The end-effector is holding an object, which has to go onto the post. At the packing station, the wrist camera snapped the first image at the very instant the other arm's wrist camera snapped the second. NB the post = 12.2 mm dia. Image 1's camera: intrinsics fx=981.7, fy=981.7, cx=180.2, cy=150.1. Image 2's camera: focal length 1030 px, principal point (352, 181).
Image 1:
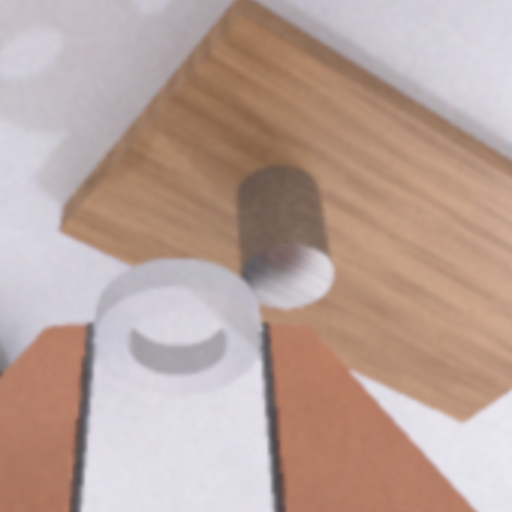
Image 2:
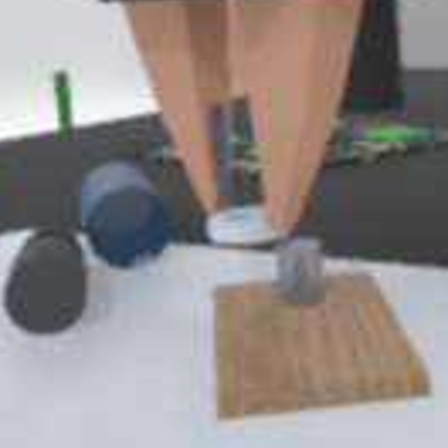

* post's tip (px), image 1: (287, 276)
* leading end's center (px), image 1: (177, 313)
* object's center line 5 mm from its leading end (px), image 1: (177, 343)
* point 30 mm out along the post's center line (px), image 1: (310, 481)
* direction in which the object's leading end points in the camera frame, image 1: [0.00, -0.63, 0.78]
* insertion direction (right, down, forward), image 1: [0.00, -0.63, 0.78]
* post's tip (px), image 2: (298, 244)
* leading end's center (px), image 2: (249, 234)
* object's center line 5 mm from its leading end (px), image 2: (248, 216)
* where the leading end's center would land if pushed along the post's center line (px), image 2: (250, 241)
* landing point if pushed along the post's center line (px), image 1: (177, 302)

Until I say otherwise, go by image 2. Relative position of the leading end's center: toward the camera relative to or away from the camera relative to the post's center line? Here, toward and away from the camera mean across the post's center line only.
away

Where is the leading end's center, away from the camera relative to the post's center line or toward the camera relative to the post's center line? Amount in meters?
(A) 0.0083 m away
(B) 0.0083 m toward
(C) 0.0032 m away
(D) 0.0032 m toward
A

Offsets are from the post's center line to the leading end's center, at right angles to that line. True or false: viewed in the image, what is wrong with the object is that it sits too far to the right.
False

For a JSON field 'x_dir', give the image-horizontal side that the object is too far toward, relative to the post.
left
